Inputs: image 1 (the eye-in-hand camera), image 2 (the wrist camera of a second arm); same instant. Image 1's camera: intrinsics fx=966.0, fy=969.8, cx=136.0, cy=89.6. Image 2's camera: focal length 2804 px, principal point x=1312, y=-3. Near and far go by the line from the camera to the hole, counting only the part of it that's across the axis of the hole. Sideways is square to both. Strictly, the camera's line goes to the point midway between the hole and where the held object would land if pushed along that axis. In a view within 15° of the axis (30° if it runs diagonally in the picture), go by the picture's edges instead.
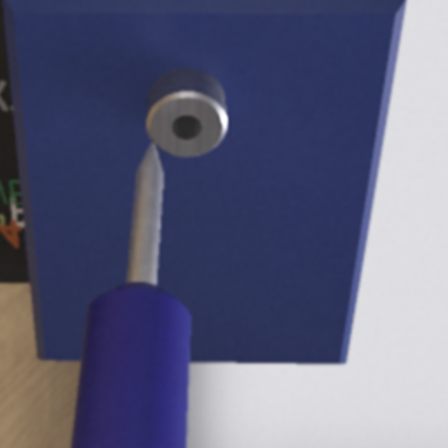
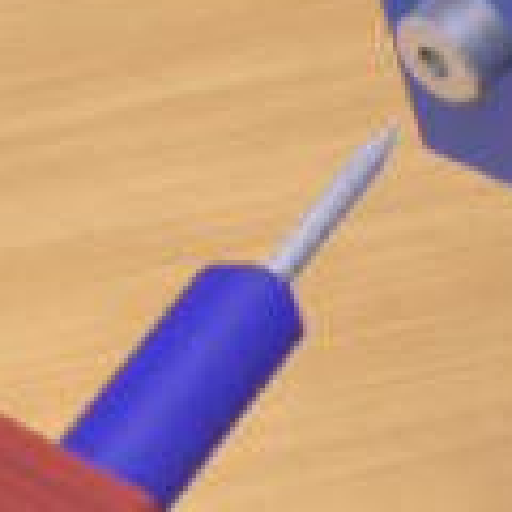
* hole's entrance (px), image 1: x=186, y=127
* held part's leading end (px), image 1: x=152, y=143
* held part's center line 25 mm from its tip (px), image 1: x=133, y=380
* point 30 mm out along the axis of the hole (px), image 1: x=193, y=362
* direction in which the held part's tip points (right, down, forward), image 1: [0.07, -0.71, 0.70]
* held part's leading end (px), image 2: x=396, y=123
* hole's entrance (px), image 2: x=433, y=63
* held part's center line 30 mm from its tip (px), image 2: x=161, y=417
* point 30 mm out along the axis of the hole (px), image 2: x=129, y=311
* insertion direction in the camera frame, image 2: [0.50, -0.56, 0.66]
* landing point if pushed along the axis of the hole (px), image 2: x=433, y=92
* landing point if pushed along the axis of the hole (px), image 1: x=152, y=119

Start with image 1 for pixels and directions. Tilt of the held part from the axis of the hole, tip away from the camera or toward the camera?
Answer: toward

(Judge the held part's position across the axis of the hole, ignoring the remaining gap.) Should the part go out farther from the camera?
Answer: Yes

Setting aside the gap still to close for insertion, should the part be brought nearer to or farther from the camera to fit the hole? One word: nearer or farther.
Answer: farther

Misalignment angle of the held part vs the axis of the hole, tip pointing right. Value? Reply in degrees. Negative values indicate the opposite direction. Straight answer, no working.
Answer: +3
